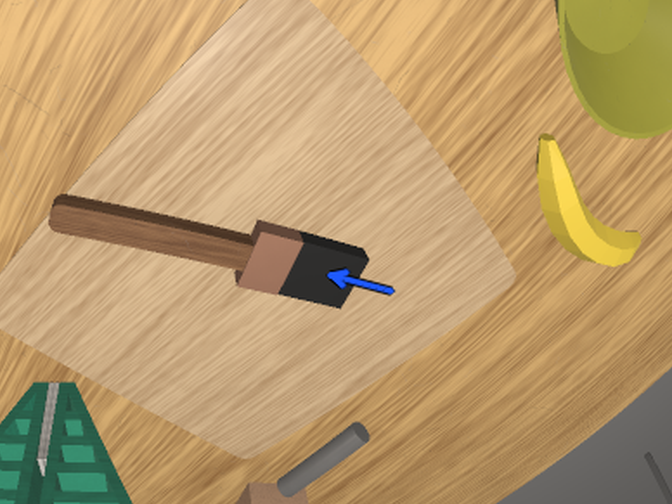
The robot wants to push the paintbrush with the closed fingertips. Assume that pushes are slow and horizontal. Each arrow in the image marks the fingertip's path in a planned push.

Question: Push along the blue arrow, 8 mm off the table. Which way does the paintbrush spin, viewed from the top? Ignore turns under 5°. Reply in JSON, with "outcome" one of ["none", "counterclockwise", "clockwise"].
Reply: {"outcome": "none"}
